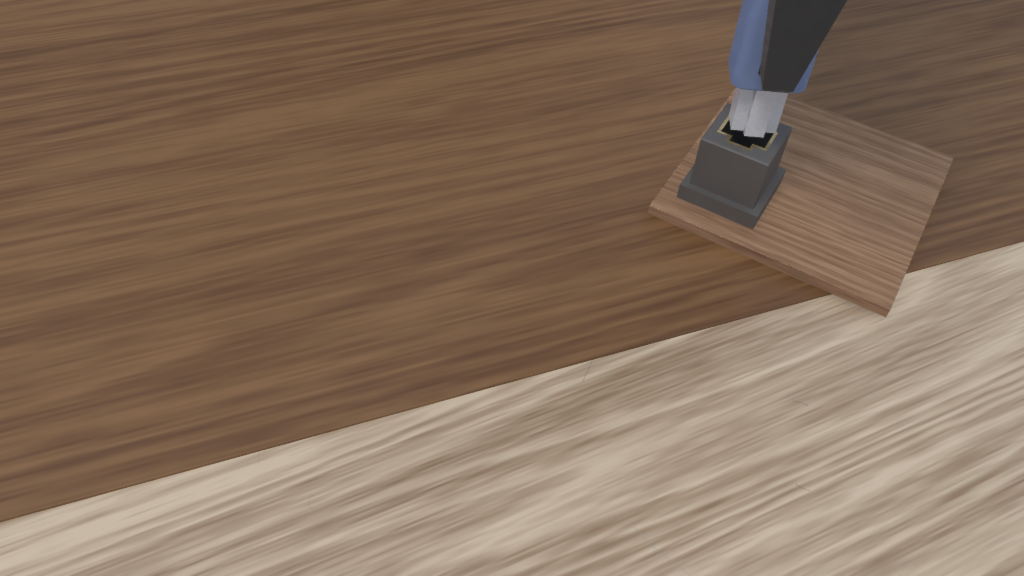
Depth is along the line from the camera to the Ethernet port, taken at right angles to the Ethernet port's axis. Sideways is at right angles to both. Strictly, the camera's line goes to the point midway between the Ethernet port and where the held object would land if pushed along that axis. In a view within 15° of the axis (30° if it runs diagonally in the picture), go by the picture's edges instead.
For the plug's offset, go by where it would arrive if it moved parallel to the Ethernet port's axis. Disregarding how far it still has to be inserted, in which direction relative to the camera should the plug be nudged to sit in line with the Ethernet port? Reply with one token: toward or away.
toward
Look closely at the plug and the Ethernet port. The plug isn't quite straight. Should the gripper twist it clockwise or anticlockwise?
clockwise
